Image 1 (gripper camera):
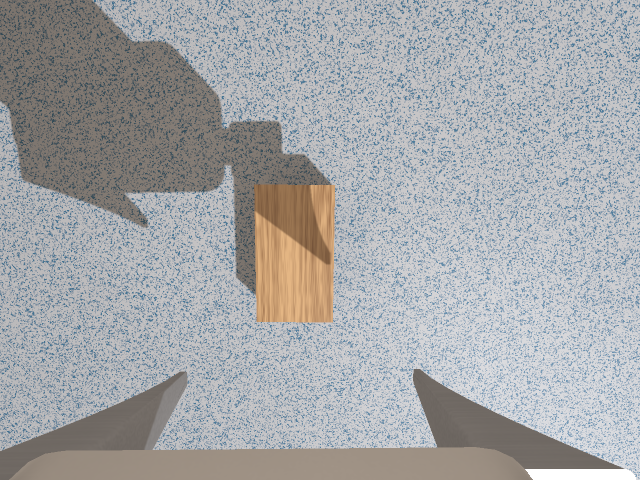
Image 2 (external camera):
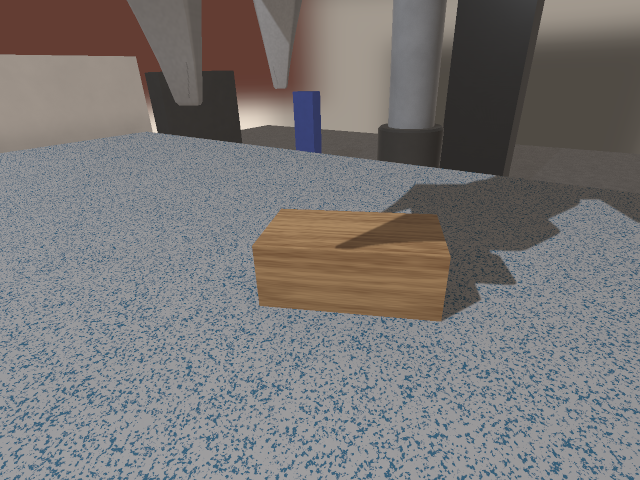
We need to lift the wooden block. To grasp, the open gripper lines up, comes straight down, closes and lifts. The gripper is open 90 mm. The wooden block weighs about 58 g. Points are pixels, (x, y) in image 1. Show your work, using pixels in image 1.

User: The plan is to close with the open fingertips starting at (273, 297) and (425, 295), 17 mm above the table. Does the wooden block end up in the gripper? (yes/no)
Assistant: Way in: a finger hits the wooden block at (270, 300).
Answer: no
